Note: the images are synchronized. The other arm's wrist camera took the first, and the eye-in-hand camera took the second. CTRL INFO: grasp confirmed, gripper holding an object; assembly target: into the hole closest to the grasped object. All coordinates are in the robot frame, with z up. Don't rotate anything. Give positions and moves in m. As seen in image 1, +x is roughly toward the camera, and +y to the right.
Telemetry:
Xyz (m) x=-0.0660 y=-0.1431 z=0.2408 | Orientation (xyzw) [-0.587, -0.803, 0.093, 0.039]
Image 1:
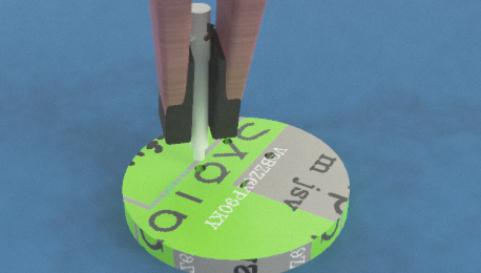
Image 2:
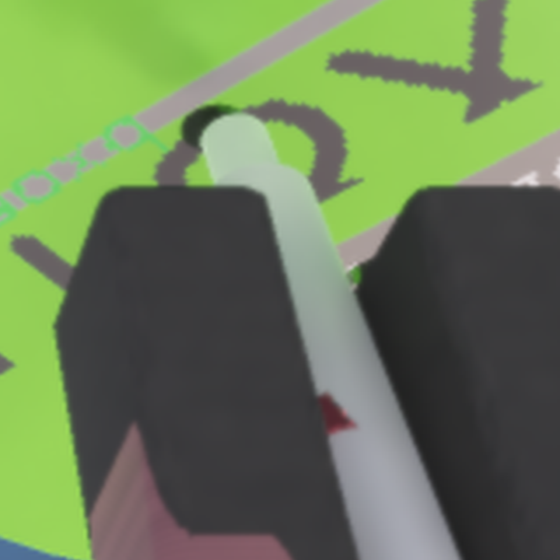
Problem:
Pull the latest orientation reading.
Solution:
[-0.587, -0.803, 0.093, 0.039]
